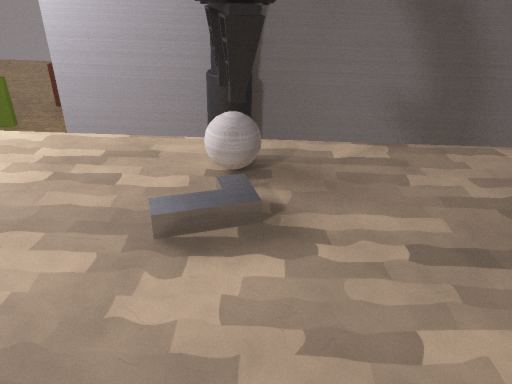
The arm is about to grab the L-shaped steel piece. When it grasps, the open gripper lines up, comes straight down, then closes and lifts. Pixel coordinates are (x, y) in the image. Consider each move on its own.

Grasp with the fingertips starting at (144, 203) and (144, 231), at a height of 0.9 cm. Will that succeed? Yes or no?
No

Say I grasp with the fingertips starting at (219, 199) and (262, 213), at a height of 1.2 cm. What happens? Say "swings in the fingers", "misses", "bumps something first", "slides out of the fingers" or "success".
bumps something first

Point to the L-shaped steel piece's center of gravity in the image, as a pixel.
(212, 206)

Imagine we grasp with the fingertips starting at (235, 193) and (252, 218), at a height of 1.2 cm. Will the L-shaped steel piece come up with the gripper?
No
